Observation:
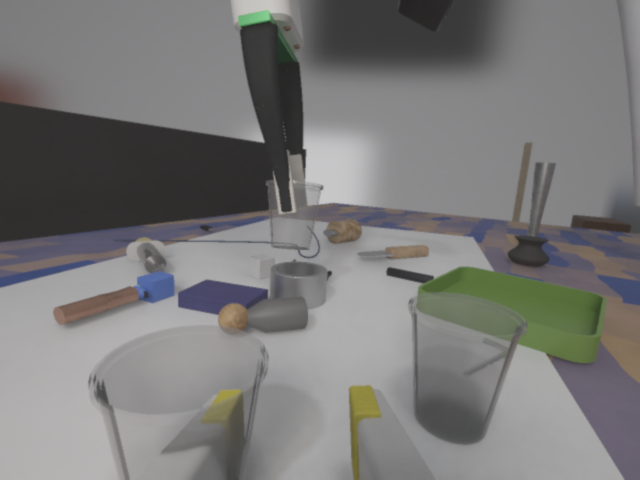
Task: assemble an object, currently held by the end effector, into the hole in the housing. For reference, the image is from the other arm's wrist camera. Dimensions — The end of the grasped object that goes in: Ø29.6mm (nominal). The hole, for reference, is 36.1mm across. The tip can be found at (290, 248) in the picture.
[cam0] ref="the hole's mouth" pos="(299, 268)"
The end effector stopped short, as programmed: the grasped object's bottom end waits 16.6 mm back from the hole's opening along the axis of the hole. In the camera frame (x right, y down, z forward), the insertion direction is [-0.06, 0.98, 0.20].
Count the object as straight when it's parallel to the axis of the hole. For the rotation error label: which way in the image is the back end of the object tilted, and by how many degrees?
Right, 2°

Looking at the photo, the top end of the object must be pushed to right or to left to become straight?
left

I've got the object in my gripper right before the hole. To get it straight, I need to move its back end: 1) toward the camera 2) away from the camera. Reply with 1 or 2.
1

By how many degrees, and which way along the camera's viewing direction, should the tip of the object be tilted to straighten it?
9° away from the camera

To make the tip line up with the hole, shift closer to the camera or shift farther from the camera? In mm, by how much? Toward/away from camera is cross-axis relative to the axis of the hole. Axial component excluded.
Hard to tell from this view: probably between 1 mm closer and 11 mm farther. I'd look again from closer, or from another side.
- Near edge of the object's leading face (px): (290, 249)
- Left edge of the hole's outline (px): (276, 268)
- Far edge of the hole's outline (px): (299, 262)
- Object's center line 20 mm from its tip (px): (292, 222)
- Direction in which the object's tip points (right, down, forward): [-0.07, 1.00, 0.03]
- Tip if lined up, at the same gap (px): (300, 248)
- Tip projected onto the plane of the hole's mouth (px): (289, 268)
